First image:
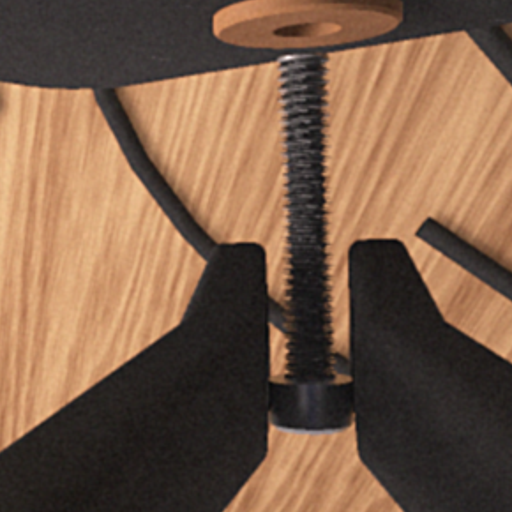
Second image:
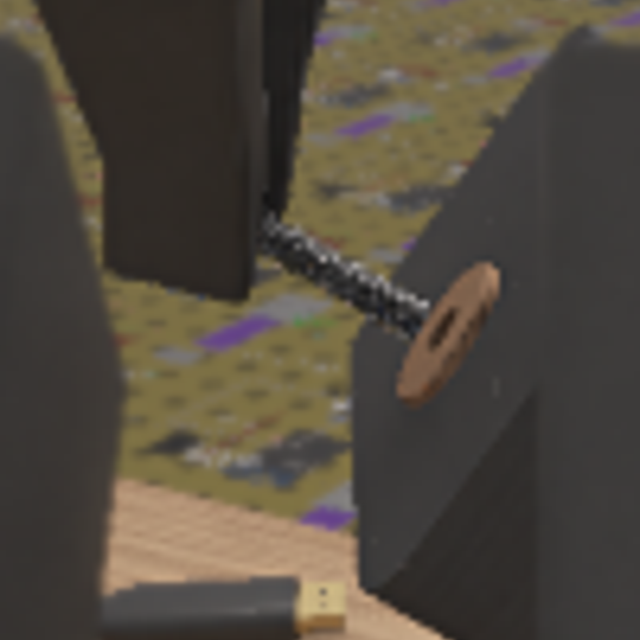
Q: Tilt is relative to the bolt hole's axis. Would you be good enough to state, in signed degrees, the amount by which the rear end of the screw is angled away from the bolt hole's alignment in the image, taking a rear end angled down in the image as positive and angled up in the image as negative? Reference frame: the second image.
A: +2°

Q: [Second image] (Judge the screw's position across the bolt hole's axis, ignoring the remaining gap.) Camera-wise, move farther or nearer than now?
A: Nearer

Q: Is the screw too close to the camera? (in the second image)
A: No.

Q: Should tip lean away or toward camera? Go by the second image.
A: away
